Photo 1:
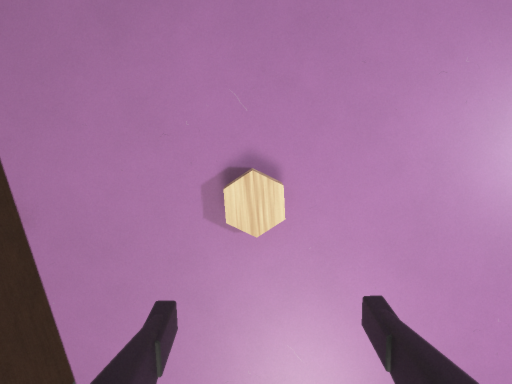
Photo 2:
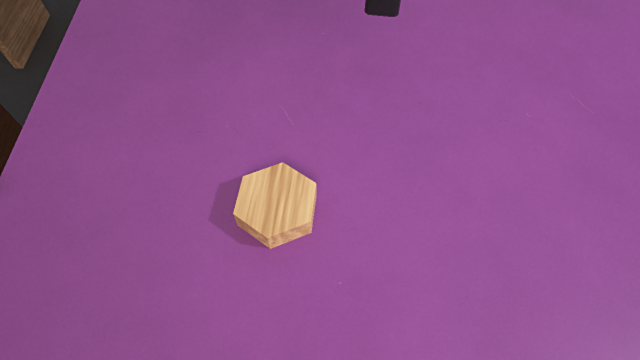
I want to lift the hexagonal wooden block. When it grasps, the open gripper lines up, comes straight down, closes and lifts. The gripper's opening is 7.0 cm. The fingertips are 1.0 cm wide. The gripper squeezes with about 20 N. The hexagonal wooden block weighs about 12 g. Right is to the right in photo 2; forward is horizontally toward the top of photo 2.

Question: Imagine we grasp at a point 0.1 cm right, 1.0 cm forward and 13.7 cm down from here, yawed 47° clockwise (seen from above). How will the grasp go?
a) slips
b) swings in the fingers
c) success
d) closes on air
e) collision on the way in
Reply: c
